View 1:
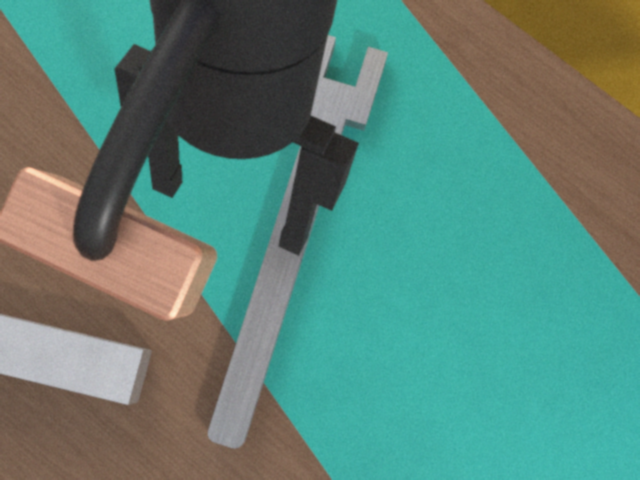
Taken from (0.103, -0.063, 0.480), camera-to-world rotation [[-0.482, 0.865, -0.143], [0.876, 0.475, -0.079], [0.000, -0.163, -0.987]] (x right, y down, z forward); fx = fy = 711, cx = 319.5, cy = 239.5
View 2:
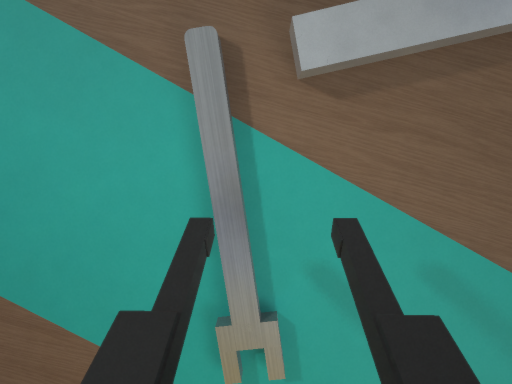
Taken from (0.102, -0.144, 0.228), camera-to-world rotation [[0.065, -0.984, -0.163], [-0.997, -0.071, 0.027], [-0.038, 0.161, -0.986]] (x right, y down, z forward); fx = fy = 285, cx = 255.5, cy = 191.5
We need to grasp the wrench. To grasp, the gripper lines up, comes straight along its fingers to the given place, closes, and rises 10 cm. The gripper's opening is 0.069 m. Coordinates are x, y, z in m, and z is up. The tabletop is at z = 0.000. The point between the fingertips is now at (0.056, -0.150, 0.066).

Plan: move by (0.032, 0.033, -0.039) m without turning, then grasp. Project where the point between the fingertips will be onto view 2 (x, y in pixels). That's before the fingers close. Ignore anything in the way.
(228, 163)

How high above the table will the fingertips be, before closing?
0.027 m

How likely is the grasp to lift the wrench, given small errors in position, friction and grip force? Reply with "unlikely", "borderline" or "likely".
unlikely

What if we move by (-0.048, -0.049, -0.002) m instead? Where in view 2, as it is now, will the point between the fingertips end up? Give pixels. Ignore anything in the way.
(345, 307)
